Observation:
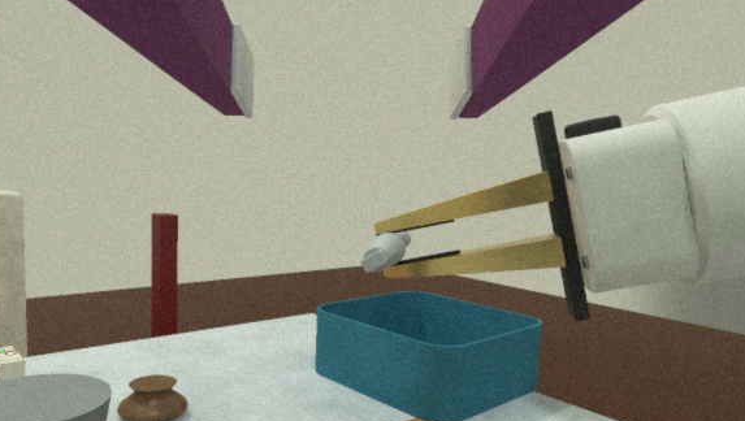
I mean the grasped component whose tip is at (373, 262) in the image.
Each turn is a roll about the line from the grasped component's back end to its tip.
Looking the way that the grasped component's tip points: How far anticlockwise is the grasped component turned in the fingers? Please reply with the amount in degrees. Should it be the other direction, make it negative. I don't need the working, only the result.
-18

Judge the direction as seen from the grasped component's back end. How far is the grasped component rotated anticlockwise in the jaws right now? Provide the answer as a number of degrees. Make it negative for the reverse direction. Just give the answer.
-18

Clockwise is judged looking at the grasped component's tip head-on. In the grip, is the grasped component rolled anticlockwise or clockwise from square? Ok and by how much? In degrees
anticlockwise, 18°
